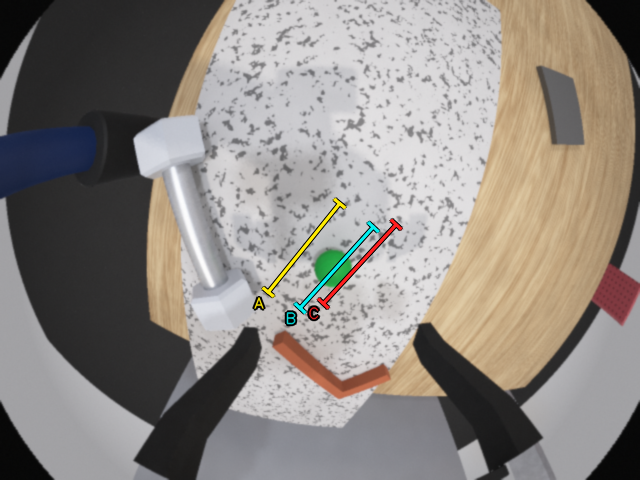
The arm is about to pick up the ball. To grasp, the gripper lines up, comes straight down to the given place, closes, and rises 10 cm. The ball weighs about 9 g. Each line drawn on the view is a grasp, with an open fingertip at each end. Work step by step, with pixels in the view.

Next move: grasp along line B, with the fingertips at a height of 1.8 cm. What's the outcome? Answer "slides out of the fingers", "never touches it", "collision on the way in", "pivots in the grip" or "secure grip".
Open fingertips: (300, 308) and (373, 227)
Way in: clear.
The fingers overlap it by 1.3 cm from their tips.
Width at the pads: 2.9 cm
Once gripped, the pads press on it about 10° from head-on.
Weight: about 9 g
Center of mass: (333, 268), 0.1 cm horizontally from the middle of where it's gripped
The pads can hold that.
Answer: secure grip
